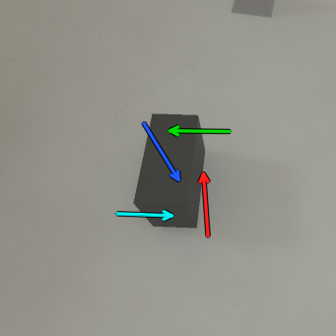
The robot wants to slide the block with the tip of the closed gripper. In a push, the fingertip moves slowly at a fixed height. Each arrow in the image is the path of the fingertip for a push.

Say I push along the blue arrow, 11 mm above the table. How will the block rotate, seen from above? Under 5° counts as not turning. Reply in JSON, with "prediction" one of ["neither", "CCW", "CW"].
{"prediction": "CW"}
